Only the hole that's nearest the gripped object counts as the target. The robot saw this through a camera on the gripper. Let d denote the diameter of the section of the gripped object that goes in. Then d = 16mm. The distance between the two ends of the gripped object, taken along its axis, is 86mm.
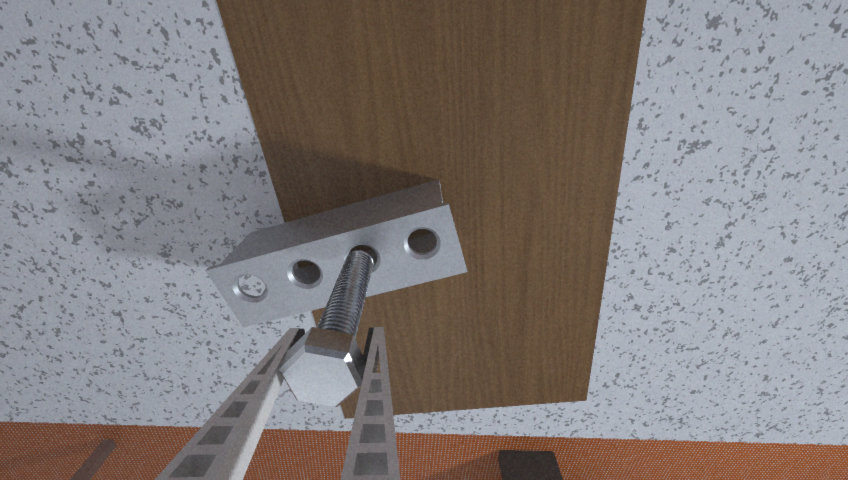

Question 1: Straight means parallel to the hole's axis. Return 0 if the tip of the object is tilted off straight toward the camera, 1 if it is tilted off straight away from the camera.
1
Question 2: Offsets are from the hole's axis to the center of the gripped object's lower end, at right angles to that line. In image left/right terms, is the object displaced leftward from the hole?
Yes
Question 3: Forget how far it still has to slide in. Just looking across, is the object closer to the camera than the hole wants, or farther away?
closer
